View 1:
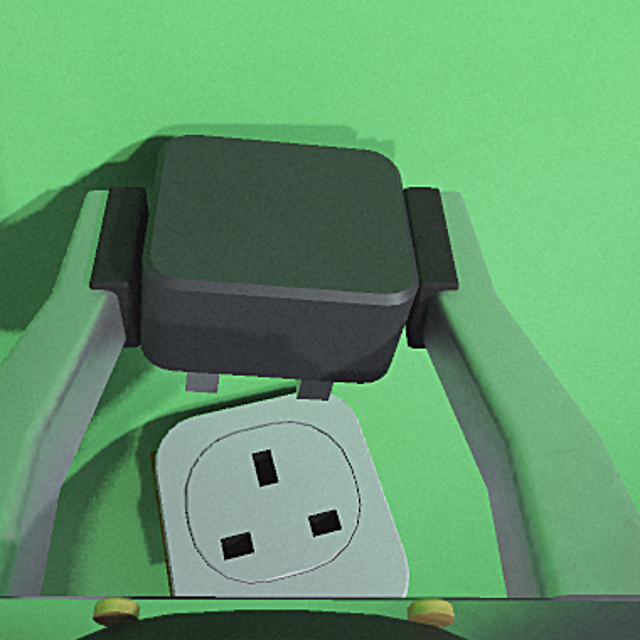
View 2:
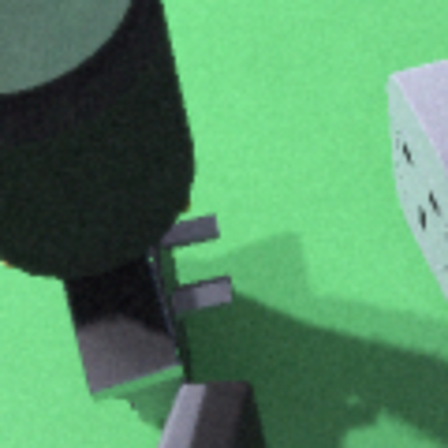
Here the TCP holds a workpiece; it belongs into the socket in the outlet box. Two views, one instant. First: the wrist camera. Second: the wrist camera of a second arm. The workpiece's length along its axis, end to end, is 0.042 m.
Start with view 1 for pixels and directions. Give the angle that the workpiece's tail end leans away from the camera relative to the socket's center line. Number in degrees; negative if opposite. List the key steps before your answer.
Leading end at [257, 347]
30 mm back along its center line: [274, 251]
If it were straight, that would be at [255, 254]
The difference has a component of 3.8 px away from the camera
At about 4.25 px/mm, that's 3.8 / 4.25 = 0.9 mm
Its tail end leans asin(0.9 / 30) = 2° that way, so its leading end points towards the camera
Final answer: 2
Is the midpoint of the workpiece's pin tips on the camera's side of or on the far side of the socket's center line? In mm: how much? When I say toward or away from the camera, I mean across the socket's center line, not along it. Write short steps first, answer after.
View 1: leading end at [257, 347], socket at [272, 496]
View 2: leading end at [229, 274], socket at [421, 200]
Let g be the gap along the axis, d the offset away from view 1's camera, and s the offset to the right in view 1
s ≈ -2.9 mm
In view 1 it looks 27.9 mm out along the axis: 0.41 g + 0.91 d + 0.01 s = 27.9
In view 2 it looks 59.3 mm out along the axis: 0.98 g + 0.19 d + 0.11 s = 59.3
Solving: g = 60.1 mm, d = 3.6 mm
Final answer: far side, 3.6 mm
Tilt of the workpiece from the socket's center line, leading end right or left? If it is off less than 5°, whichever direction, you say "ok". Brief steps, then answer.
Leading end at [257, 347]
30 mm back along its center line: [274, 251]
If it were straight, that would be at [255, 254]
The difference has a component of 18.9 px right
At about 5.42 px/mm, that's 18.9 / 5.42 = 3.5 mm
Its tail end leans asin(3.5 / 30) = 7° that way, so its leading end points left
Final answer: left
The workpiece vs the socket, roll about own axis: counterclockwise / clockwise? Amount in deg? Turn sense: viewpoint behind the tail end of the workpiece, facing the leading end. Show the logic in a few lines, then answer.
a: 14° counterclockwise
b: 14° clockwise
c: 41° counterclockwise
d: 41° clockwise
Across its leading end, its midline runs from [189, 342] to [325, 352]
Matched to the socket, that would run from [190, 357] to [322, 338]
So it's rolled about 14° clockwise
Final answer: b
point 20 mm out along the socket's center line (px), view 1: [272, 457]
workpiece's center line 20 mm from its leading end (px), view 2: [162, 289]
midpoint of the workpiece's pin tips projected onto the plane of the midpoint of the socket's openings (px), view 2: [424, 214]
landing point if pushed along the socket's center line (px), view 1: [260, 482]
